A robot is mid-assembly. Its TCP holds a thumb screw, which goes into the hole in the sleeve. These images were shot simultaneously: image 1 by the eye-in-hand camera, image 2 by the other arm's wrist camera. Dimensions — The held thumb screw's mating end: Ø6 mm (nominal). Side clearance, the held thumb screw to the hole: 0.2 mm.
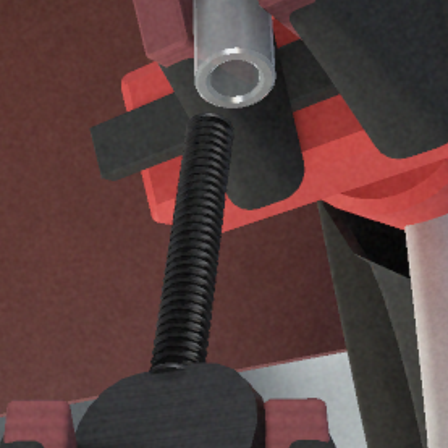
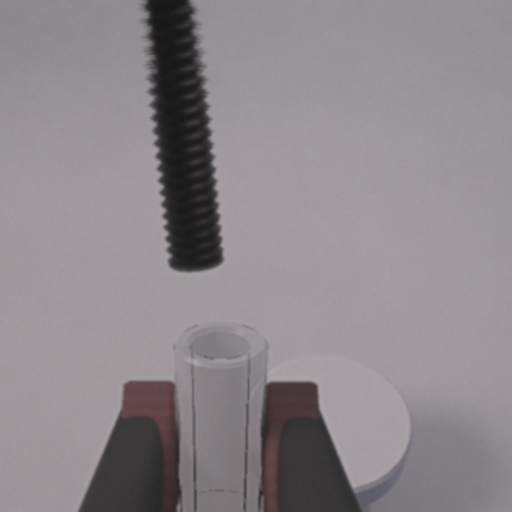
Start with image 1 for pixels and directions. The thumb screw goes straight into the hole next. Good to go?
Not yet. Swing the thumb screw's tail end 7° right and 3° away from the camera, pivoting on its tip. Shift the thumb screw 0.3 cm right and 0.1 cm away from the camera. Then slide it straight in.

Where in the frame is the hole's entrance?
(235, 81)

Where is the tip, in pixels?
(210, 128)

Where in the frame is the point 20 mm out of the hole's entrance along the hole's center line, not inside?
(240, 214)

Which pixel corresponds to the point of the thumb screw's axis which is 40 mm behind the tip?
(170, 423)

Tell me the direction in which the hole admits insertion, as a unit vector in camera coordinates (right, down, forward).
[0.00, -0.92, 0.38]

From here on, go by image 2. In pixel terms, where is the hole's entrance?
(220, 341)

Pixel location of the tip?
(196, 263)

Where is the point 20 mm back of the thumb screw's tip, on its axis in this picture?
(174, 51)

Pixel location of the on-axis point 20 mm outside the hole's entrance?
(221, 150)

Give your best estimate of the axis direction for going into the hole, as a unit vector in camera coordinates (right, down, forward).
[0.00, 0.83, 0.55]

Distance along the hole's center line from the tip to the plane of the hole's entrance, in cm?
0.8 cm

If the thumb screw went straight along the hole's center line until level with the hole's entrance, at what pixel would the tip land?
(197, 332)

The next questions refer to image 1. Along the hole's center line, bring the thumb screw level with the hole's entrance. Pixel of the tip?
(208, 78)
